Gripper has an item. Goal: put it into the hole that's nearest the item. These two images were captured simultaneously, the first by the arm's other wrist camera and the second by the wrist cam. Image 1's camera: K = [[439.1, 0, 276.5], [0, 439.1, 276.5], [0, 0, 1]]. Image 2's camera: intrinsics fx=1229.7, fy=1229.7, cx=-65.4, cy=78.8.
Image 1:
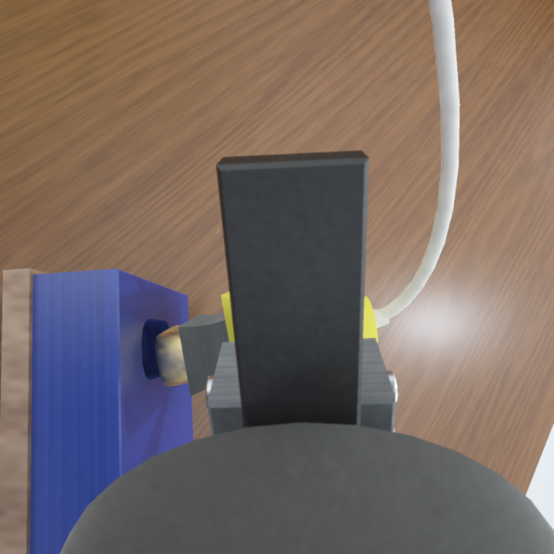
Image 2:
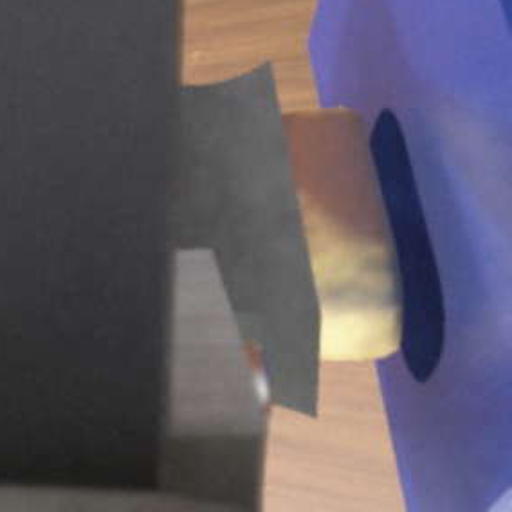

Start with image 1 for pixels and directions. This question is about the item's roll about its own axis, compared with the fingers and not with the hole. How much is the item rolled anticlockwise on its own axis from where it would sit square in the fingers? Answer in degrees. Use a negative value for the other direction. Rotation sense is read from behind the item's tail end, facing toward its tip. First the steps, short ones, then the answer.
Across its tip, its midline runs from (164, 331) to (173, 378)
Square in the fingers, that would run from (162, 334) to (175, 374)
So it's rolled about 23° clockwise
So: -23

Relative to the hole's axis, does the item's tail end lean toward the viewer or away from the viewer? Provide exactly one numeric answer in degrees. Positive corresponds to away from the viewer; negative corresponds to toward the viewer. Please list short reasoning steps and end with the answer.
If it were straight, the item would be seen about 74° from end-on
It's seen about 74° from end-on
Its tail end leans 74 - 74 = 0°
So: 0

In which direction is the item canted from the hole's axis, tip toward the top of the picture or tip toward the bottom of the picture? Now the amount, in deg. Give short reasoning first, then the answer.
Tip at (169, 354)
50 mm back along its center line: (323, 327)
If it were straight, that would be at (326, 344)
The difference has a component of 17.4 px toward the top of the picture
At about 3.2 px/mm, that's 17.4 / 3.2 = 5.4 mm
Its tail end leans asin(5.4 / 50) = 6° that way, so its tip points toward the bottom of the picture
So: 6° down

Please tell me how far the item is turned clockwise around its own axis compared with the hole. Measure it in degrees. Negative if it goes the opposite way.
-9

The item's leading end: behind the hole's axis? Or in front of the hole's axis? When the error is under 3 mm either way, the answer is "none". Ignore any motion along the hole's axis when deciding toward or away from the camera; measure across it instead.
none

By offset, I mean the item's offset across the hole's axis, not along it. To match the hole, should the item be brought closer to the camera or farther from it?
Closer

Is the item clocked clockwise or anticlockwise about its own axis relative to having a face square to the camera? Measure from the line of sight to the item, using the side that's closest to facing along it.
Anticlockwise
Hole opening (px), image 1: (158, 348)
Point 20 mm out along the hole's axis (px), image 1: (220, 344)
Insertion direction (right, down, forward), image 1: [-1.00, 0.07, 0.03]
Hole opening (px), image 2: (401, 241)
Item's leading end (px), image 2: (374, 226)
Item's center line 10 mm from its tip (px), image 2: (280, 234)
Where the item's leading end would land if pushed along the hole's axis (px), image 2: (404, 225)
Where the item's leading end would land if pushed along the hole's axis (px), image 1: (159, 355)
